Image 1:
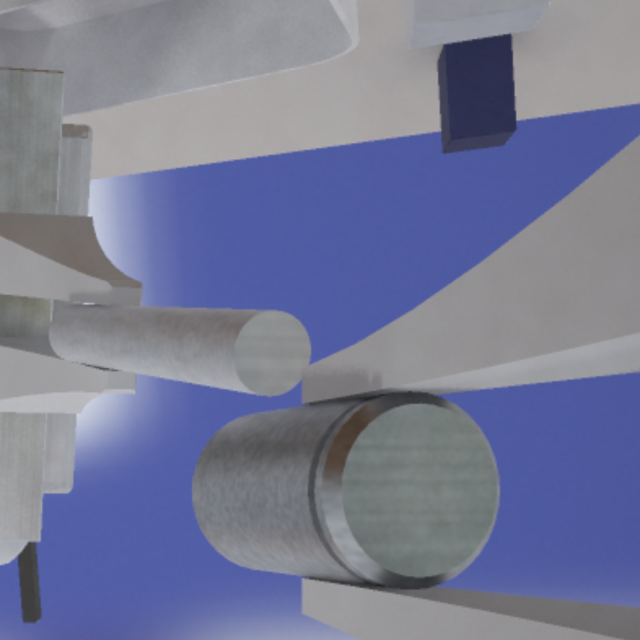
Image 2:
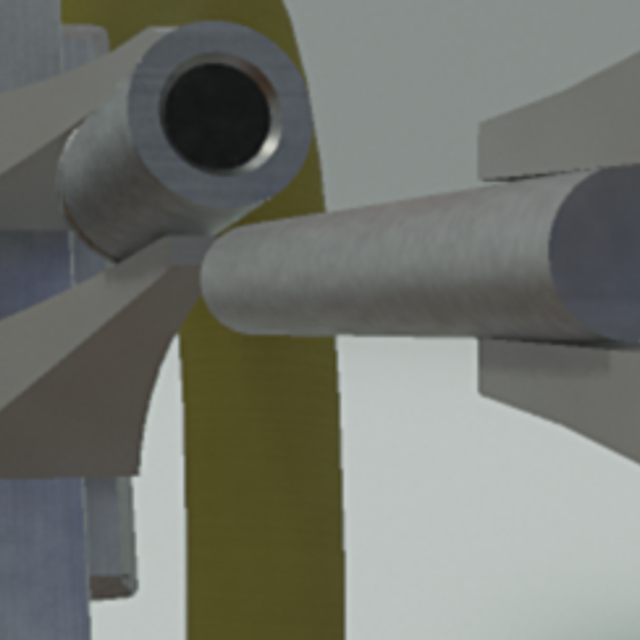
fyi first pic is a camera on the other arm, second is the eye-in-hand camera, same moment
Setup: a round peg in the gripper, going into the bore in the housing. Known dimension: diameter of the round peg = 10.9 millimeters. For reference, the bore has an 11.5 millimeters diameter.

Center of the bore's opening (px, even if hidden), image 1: [265, 491]
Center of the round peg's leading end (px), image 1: [272, 353]
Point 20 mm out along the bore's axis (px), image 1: [200, 491]
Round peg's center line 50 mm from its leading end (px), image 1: [126, 338]
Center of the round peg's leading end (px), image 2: [253, 279]
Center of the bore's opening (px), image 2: [220, 113]
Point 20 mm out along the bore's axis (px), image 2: [288, 54]
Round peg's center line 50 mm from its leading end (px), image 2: [459, 265]
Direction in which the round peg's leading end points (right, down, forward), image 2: [-0.14, 0.03, 0.99]
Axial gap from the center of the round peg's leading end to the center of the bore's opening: 1.5 mm
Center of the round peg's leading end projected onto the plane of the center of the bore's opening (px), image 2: [248, 282]
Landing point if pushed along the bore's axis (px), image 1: [277, 352]
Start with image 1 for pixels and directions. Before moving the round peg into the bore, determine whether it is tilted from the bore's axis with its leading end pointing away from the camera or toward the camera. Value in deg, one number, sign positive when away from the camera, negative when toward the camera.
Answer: 0.5
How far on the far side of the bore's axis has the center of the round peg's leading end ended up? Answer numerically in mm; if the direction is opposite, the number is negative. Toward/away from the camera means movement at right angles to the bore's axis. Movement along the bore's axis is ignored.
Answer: 4.0
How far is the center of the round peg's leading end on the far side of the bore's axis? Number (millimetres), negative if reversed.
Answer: 4.0
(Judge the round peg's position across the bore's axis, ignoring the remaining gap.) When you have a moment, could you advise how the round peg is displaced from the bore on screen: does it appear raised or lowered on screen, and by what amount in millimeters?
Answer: Raised, 17.3 mm
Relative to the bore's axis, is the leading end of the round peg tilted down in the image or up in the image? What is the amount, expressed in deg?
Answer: Down, 9.8°
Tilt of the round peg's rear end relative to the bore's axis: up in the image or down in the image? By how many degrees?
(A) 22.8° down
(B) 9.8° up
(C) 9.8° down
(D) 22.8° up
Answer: B
